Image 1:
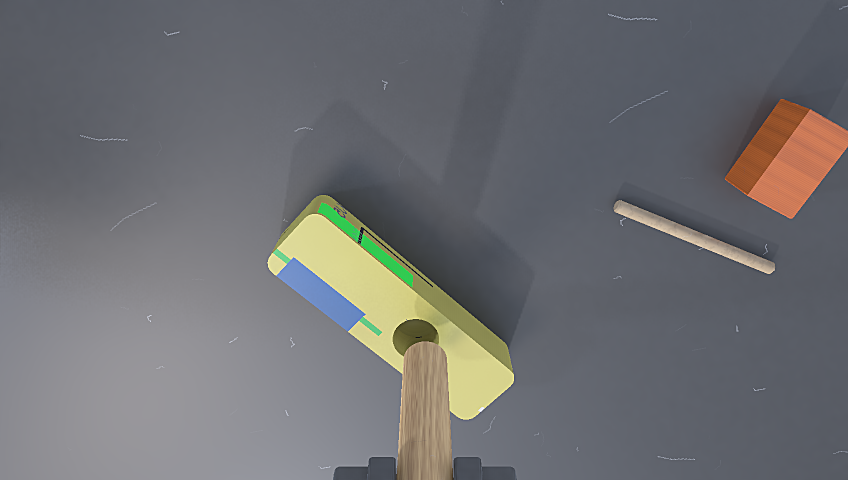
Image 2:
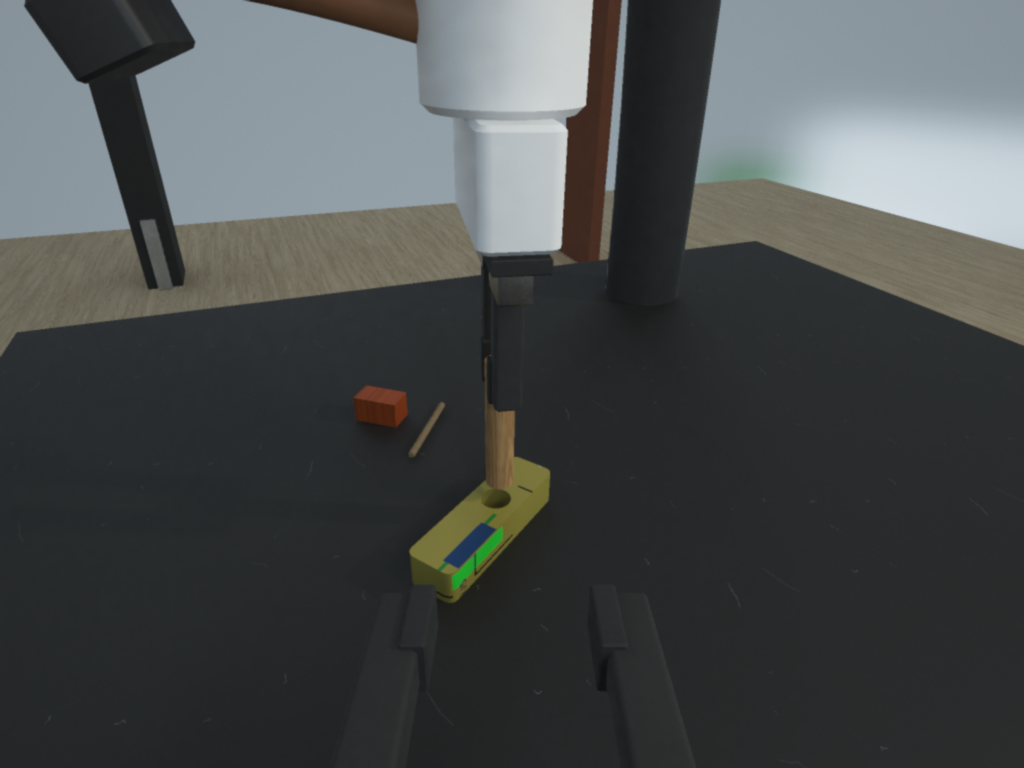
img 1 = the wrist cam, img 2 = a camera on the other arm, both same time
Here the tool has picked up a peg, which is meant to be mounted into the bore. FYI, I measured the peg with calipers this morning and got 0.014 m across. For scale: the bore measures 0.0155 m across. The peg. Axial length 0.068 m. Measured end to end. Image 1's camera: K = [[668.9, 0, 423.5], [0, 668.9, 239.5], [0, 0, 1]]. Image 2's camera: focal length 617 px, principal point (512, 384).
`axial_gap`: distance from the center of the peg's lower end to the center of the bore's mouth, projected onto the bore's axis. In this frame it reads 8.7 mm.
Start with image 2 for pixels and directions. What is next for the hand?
Move the peg 1.9 mm to the left and 3.5 mm toward the viewer. Then push it straight in.

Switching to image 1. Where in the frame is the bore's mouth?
(415, 339)

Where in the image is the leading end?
(425, 360)

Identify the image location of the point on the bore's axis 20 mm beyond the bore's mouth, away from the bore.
(415, 373)

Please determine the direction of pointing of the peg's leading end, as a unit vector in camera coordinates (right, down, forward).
[0.00, -0.38, 0.93]

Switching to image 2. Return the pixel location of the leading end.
(499, 480)

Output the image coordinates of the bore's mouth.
(495, 498)

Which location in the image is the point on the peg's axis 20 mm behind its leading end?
(499, 448)

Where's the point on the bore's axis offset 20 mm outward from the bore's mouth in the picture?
(495, 466)

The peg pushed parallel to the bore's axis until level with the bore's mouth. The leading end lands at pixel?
(499, 494)

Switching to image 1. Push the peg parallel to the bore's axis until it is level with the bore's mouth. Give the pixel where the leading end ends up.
(425, 345)

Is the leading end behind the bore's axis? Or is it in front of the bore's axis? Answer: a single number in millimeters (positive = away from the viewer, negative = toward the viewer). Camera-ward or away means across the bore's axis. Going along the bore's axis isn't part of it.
2.4
